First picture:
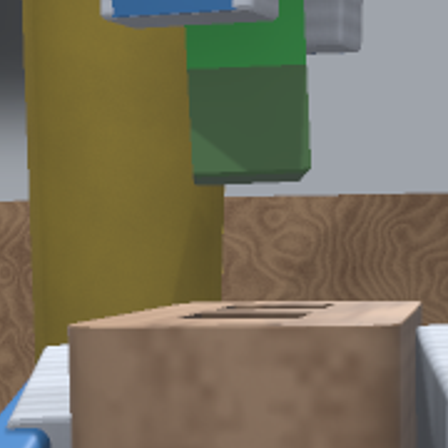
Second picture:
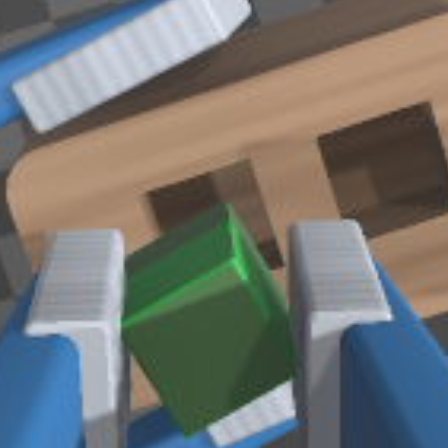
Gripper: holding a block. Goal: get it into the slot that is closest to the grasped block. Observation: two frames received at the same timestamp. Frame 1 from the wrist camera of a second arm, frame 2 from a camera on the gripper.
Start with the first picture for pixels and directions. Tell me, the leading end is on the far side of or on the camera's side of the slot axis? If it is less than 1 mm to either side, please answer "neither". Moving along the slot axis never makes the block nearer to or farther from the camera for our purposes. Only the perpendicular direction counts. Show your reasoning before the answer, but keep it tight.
The first picture: leading end at (250, 179), slot at (247, 315)
The second picture: leading end at (205, 275), slot at (212, 231)
Let g be the gap along the axis, d the offset away from the first picture's camera, and s the offset to the right in the first picture
s ≈ 0.6 mm
In the first picture it looks 18.8 mm out along the axis: 1.0 g + 0.05 d = 18.8
In the second picture it looks -1.3 mm across the axis (right is positive): 0.91 d + 0.42 s = -1.3
Solving: g = 18.9 mm, d = -1.7 mm
So: camera's side

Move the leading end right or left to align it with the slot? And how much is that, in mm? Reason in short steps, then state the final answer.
Leading end at (250, 179), slot at (247, 315)
Gap along the axis ≈ 18.9 mm
Pushed straight in, it lands at (252, 315)
Its miss has a component of 4.3 px right
Scale that way ≈ 7.08 px/mm
Offset = 4.3 / 7.08 = 0.6 mm
So: left, 0.6 mm

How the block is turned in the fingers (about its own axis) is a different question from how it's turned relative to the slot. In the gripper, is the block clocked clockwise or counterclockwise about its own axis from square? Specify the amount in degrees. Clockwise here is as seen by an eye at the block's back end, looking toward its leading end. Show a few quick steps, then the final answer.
Across its leading end, its midline runs from (197, 181) to (303, 177)
Square in the fingers, that would run from (203, 183) to (298, 175)
So it's rolled about 29° counterclockwise
So: counterclockwise, 29 degrees

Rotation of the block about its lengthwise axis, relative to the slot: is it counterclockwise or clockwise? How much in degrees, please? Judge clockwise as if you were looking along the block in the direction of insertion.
counterclockwise, 12 degrees
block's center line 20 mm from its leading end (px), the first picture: (242, 32)
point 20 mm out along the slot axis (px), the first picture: (245, 172)
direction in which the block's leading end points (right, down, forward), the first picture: [0.05, 0.99, 0.10]
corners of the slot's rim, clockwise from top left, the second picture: (137, 194), (249, 158), (285, 266), (175, 302)
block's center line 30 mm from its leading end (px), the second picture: (209, 336)
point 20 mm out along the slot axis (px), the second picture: (214, 268)
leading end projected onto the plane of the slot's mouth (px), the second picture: (204, 239)
